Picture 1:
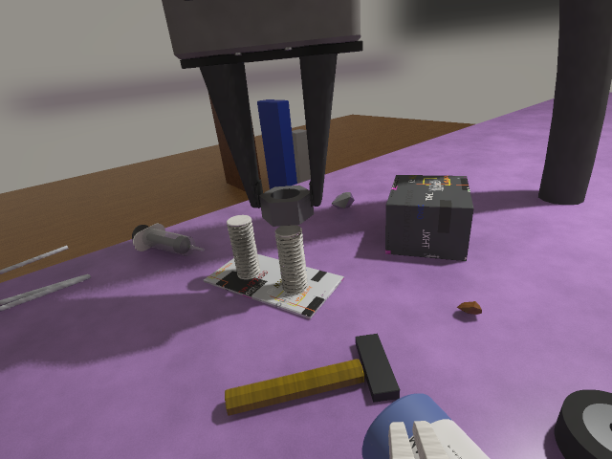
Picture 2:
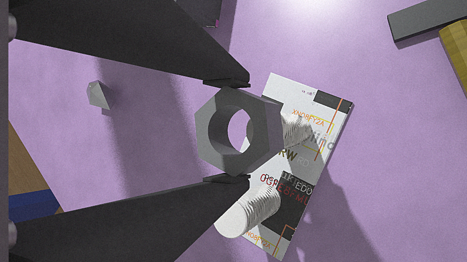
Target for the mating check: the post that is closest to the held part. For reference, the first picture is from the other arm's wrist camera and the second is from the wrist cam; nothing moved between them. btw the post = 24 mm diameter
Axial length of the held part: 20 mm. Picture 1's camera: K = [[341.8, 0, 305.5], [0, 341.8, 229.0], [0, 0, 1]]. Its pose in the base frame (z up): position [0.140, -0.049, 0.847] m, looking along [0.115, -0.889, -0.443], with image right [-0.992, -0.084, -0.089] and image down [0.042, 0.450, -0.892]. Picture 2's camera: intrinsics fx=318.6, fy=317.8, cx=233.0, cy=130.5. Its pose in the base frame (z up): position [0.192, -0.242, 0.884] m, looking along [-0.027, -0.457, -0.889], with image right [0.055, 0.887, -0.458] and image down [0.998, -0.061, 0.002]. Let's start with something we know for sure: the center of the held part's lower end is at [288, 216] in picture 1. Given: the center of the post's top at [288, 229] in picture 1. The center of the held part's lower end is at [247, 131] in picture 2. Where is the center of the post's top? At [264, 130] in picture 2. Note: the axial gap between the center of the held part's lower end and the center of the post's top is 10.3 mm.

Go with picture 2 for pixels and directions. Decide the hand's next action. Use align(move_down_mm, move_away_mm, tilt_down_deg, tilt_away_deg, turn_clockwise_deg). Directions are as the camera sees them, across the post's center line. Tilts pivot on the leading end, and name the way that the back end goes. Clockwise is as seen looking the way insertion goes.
align(0.0, -5.3, 0, 0, 0)
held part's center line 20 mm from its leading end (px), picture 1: [285, 194]
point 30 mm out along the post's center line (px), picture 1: [284, 196]
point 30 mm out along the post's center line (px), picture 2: [240, 131]
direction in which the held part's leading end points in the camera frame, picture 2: [0.47, 0.00, 0.89]
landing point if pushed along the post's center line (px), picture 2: [255, 130]
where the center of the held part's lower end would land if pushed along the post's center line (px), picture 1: [289, 226]
